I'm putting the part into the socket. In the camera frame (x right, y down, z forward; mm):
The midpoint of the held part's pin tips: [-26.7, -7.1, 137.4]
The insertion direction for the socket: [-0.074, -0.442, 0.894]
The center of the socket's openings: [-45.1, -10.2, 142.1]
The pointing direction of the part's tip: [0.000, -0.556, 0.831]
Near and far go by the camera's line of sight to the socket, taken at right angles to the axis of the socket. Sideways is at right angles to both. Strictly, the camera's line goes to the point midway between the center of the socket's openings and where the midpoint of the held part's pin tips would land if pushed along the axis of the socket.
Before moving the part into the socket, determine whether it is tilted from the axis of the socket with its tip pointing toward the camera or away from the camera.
toward

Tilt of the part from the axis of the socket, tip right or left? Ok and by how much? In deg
1° right

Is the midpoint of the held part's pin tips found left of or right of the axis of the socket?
right
